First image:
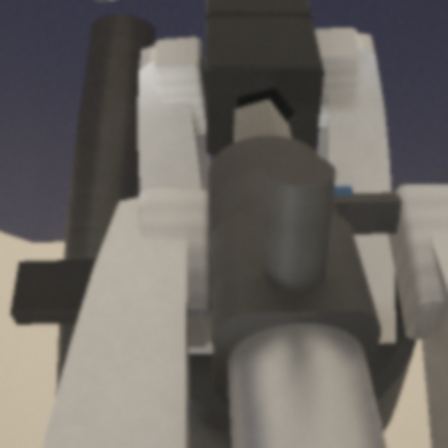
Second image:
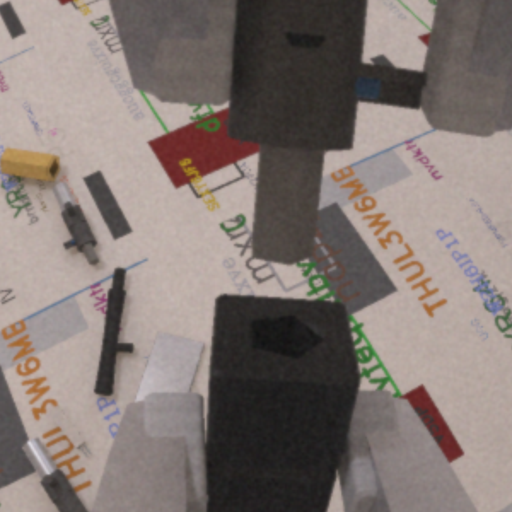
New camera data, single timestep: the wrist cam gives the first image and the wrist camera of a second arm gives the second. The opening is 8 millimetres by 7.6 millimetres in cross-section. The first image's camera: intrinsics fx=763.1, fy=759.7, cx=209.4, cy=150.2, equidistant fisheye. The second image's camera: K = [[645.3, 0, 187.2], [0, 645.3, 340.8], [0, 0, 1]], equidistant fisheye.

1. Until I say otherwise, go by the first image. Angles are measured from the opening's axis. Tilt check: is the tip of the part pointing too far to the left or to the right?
left
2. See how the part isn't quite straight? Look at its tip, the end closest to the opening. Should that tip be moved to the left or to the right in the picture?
Right
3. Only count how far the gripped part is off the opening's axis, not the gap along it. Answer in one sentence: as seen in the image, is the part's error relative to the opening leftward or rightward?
Its error is leftward.
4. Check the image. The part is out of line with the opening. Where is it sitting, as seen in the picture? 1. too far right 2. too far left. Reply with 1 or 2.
2
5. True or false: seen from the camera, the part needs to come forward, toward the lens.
False
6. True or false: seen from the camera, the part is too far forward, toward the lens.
True
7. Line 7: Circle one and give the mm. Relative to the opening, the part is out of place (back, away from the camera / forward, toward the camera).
Forward, toward the camera, 4.0 mm
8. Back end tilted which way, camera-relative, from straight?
Toward the camera.
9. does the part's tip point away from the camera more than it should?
yes
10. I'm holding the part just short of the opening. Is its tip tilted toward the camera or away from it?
Away from the camera.
